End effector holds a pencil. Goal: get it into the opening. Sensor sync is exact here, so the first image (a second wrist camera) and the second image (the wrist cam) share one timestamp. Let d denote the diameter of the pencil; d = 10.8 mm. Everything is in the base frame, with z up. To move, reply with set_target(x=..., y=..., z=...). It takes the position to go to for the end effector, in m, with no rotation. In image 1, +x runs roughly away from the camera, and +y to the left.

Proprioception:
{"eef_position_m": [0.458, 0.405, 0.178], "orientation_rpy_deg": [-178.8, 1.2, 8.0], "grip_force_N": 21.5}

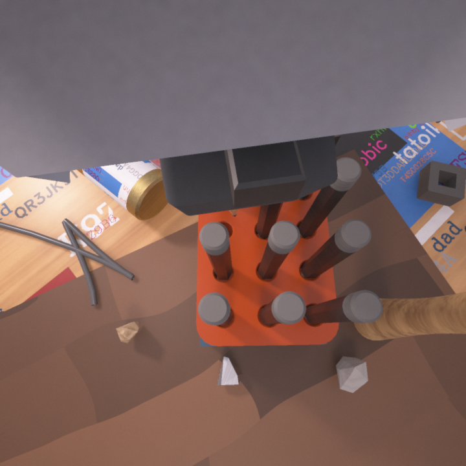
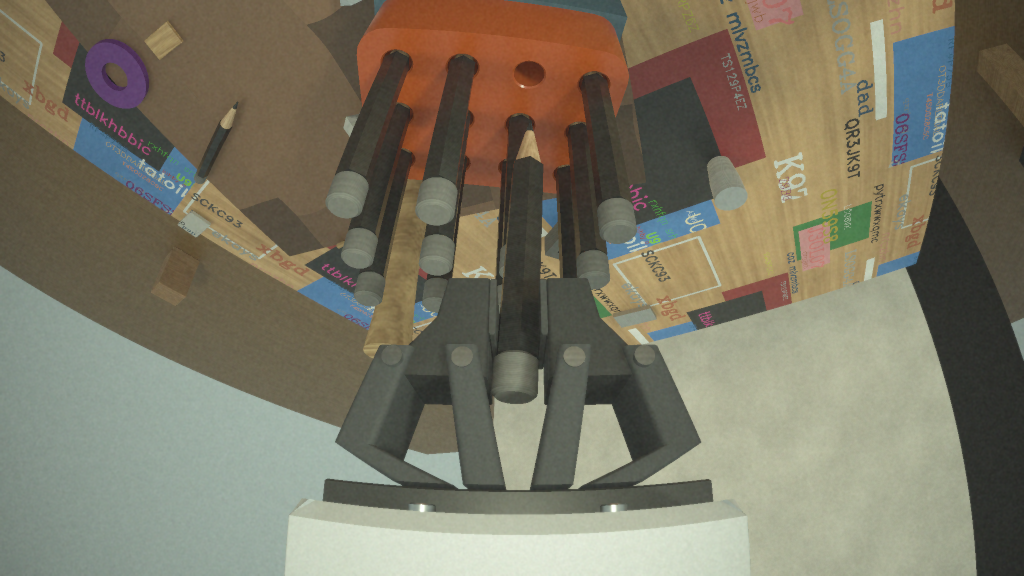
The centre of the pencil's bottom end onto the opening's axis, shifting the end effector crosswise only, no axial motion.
set_target(x=0.456, y=0.412, z=0.178)
